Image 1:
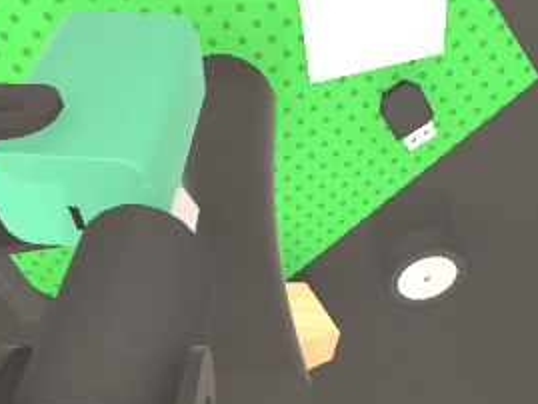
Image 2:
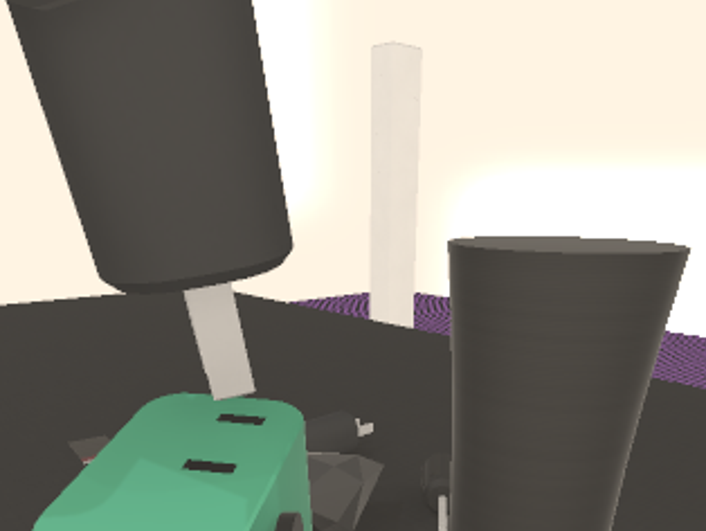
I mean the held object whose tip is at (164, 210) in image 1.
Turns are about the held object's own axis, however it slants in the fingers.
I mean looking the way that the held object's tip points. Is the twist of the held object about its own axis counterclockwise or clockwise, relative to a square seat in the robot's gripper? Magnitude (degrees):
Counterclockwise, 29°
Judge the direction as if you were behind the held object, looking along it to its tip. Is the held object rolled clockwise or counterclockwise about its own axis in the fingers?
Counterclockwise
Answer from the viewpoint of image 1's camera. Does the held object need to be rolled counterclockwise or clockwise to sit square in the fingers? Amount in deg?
Clockwise, 29°
